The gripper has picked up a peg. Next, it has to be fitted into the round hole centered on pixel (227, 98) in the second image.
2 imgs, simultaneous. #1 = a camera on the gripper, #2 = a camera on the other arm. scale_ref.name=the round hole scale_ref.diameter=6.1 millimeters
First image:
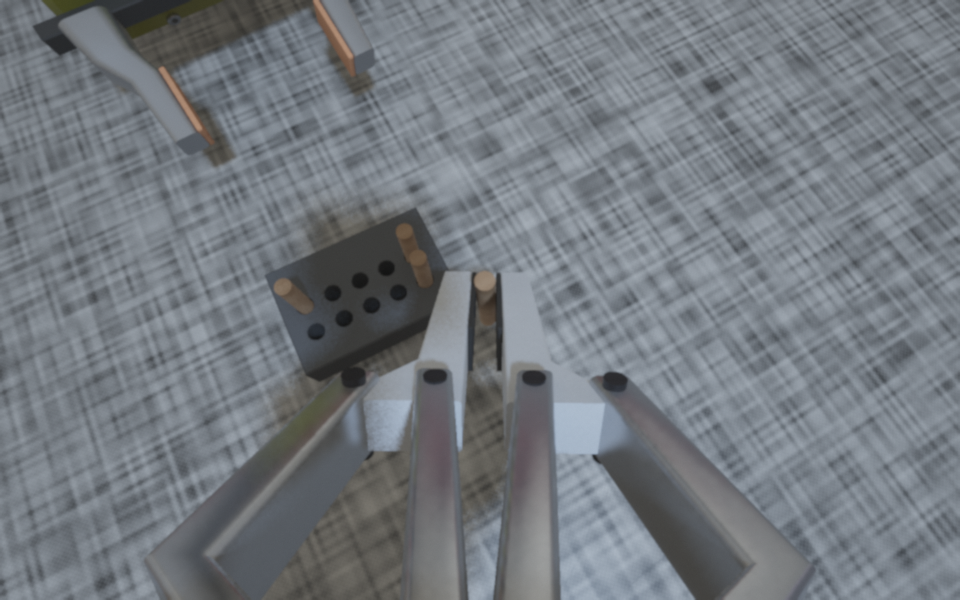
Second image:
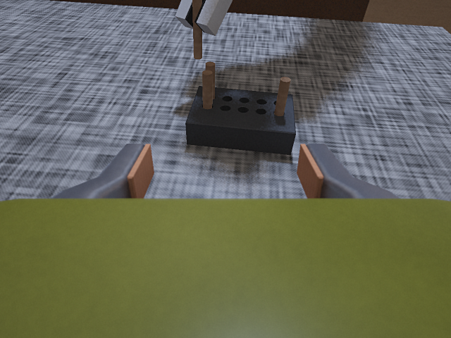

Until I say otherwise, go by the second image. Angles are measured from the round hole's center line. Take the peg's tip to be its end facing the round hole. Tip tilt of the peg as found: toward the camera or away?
As found, the tip is tilted 2° away from the camera.
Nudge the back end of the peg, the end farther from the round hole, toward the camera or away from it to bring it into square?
Away from it
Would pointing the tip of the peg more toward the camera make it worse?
No
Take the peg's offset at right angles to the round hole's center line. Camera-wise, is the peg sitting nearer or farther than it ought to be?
farther
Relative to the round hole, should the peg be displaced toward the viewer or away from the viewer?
Toward the viewer
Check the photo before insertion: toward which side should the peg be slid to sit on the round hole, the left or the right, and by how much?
The right, 18.6 mm
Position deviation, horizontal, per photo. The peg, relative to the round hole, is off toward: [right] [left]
Left
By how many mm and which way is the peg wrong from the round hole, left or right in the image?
18.6 mm left
